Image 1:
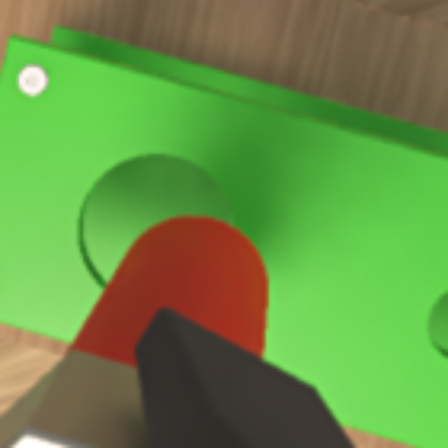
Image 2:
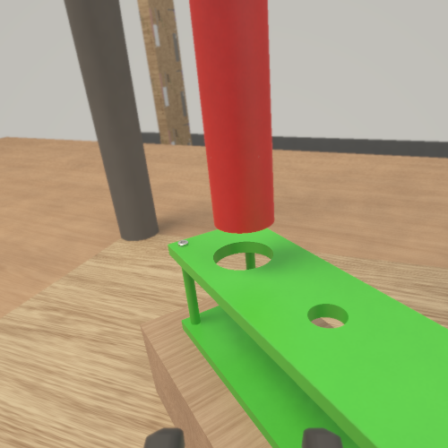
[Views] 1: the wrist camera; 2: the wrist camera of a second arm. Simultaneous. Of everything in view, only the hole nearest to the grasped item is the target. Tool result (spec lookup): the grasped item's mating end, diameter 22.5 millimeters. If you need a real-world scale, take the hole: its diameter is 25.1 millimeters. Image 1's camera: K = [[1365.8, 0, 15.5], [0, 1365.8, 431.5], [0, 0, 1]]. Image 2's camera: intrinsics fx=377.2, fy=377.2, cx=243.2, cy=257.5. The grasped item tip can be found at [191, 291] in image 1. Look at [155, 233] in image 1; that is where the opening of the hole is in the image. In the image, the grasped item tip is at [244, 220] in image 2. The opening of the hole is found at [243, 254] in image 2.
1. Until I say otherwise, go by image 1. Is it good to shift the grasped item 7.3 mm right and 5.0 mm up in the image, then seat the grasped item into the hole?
Not yet. That move goes the wrong way. Move the grasped item 7.3 mm left and 5.0 mm up in the image. Then slide it straight in.
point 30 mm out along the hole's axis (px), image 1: [135, 270]
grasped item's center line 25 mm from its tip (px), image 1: [178, 332]
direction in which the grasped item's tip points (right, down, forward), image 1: [0.19, -0.31, 0.93]
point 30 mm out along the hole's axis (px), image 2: [237, 184]
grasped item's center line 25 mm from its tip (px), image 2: [239, 152]
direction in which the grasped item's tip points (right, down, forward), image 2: [0.07, 0.88, 0.47]
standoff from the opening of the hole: 18.8 mm
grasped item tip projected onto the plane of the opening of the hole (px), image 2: [247, 264]
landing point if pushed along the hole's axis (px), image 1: [199, 266]
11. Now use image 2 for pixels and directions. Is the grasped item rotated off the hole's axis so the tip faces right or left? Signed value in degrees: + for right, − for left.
0
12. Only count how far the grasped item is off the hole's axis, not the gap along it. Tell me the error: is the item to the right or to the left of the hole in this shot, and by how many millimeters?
To the right, 1.4 millimeters
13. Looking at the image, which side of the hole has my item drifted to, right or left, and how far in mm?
Right, 1.4 mm
